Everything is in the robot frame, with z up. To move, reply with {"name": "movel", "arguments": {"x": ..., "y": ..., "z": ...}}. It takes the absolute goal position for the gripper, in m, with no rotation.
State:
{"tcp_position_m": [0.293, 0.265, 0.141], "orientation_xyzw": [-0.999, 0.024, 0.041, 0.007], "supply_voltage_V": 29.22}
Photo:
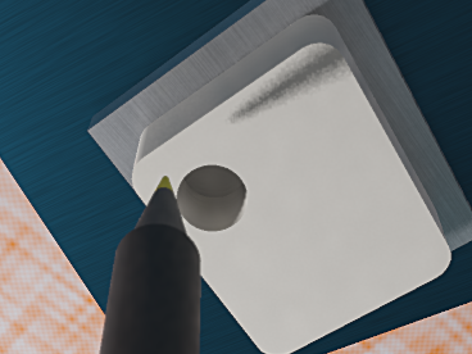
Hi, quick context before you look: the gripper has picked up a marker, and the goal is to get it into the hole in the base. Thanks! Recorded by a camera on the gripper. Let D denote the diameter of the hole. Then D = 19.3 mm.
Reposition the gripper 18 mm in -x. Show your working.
Now at [0.293, 0.265, 0.141]
Move by [-0.018, 0.000, 0.000]
x: 0.293 - 0.018 = 0.275
y: 0.265 + 0.000 = 0.265
z: 0.141 + 0.000 = 0.141
So: {"name": "movel", "arguments": {"x": 0.275, "y": 0.265, "z": 0.141}}

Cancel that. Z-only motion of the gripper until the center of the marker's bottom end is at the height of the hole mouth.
{"name": "movel", "arguments": {"x": 0.293, "y": 0.265, "z": 0.129}}
